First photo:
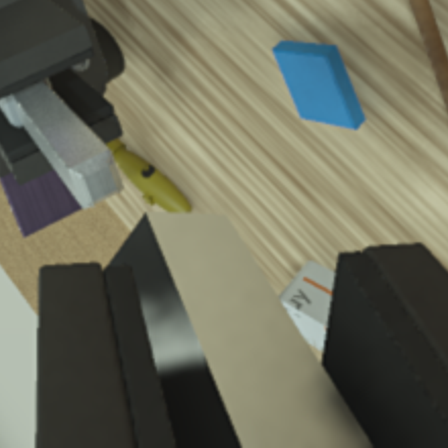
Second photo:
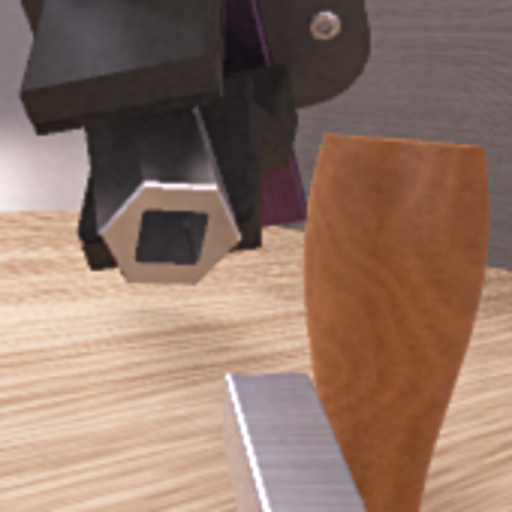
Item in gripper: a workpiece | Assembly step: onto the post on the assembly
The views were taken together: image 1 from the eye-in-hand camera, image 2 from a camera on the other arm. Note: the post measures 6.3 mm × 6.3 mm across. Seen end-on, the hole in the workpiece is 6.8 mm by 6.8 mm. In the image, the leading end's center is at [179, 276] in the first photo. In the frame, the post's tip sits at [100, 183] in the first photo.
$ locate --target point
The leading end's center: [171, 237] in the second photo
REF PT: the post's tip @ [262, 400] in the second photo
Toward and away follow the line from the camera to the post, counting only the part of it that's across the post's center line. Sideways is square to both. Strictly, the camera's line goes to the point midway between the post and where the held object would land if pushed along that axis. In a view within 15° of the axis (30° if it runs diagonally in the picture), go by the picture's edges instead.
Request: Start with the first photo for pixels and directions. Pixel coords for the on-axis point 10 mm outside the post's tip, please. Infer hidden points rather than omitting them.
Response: [131, 221]

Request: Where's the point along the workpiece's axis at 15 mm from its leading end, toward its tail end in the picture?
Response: [236, 409]

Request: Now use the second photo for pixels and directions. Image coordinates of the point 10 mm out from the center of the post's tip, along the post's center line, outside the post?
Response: [240, 331]

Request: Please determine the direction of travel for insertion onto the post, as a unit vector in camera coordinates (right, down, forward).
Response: [0.02, 0.33, -0.94]

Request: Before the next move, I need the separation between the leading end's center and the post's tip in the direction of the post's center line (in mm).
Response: 26.3 mm

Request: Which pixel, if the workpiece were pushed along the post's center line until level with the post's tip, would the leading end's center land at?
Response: [207, 387]

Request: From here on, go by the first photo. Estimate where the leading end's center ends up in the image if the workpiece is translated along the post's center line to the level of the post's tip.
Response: [81, 160]

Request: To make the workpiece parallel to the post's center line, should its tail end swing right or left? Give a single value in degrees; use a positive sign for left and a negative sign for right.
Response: -11

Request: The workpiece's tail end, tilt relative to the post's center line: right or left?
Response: Left

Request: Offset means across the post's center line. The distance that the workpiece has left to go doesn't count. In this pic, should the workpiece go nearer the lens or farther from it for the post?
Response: Farther

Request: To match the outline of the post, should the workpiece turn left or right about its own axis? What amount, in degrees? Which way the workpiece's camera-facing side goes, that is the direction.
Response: Right, 6°

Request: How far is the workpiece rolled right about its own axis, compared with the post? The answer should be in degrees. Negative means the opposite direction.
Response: -6
